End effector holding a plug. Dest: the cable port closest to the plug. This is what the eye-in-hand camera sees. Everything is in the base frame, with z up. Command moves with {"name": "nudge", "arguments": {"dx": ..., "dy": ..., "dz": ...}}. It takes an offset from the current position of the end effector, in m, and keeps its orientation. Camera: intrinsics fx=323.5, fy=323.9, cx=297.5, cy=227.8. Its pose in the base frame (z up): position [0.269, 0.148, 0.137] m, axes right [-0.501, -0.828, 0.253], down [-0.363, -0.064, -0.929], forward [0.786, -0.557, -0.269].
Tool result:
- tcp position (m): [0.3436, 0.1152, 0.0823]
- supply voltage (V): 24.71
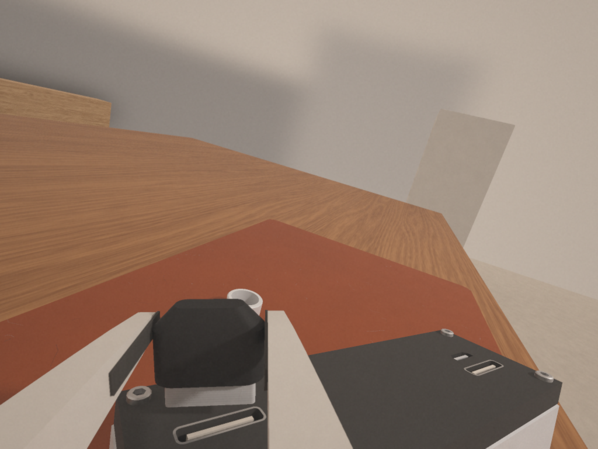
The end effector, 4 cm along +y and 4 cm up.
{"name": "nudge", "arguments": {"dx": 0.0000, "dy": 0.0400, "dz": 0.0400}}
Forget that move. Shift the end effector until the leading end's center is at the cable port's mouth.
{"name": "nudge", "arguments": {"dx": -0.0030, "dy": -0.0034, "dz": -0.0063}}
